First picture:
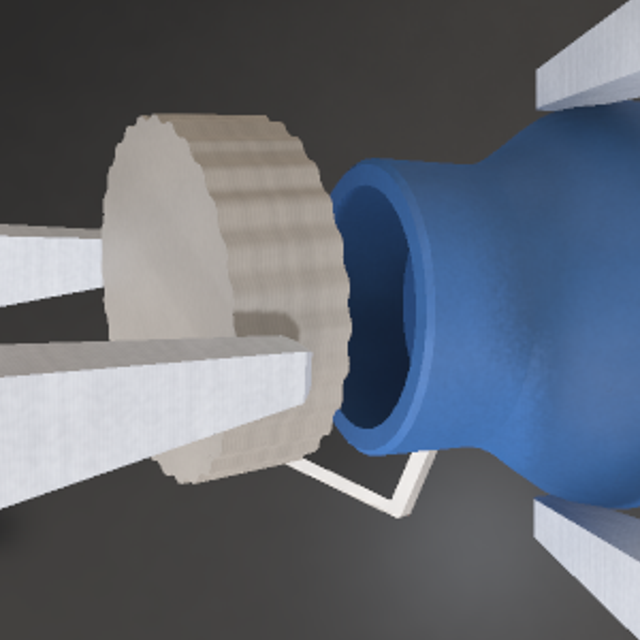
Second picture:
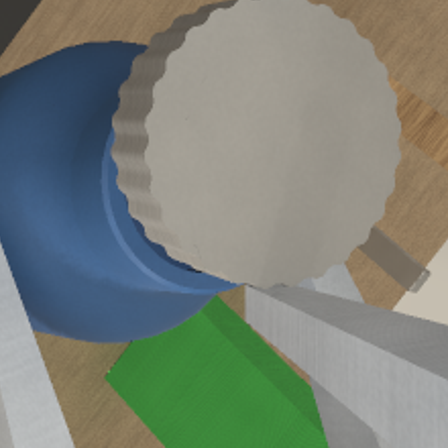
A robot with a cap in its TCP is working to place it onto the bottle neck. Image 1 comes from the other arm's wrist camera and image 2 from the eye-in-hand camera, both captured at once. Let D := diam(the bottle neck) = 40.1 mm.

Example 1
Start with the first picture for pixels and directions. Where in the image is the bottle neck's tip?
(361, 306)
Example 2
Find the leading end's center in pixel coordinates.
(265, 289)
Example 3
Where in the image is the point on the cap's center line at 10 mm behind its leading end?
(191, 297)
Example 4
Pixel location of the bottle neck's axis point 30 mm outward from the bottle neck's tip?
(126, 310)
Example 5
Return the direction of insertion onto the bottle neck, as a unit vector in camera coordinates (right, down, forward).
[0.83, 0.00, 0.56]
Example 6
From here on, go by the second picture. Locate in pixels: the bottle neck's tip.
(208, 179)
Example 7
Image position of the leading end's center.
(241, 137)
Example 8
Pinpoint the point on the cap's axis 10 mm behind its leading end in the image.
(269, 139)
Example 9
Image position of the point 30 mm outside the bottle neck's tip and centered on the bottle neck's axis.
(303, 168)
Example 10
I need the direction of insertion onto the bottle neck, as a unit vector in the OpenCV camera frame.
[-0.54, 0.12, 0.83]
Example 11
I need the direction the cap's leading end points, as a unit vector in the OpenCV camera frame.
[-0.49, -0.01, 0.87]
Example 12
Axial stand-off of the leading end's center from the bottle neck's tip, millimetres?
11.1 mm
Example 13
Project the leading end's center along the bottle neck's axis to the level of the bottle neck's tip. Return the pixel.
(209, 143)
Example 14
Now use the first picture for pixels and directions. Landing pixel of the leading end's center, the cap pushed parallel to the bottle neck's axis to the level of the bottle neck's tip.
(343, 289)
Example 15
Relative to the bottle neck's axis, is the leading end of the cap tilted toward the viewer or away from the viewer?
Away
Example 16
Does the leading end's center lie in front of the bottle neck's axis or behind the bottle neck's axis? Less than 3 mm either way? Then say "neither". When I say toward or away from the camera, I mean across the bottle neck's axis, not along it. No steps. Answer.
Behind
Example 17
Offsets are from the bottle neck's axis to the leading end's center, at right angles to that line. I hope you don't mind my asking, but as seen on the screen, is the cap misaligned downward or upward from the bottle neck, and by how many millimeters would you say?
Upward, 2.4 mm
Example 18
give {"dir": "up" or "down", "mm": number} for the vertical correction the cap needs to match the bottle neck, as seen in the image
{"dir": "down", "mm": 2.4}
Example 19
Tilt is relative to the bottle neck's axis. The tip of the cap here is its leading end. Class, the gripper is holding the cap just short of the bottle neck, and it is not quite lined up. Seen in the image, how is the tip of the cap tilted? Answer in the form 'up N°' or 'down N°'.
up 6°
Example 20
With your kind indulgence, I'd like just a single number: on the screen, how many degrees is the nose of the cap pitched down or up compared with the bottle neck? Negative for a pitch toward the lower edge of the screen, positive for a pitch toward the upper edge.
+6°
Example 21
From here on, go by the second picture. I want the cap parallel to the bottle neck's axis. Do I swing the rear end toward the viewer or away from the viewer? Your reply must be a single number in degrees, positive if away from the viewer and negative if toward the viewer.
+4
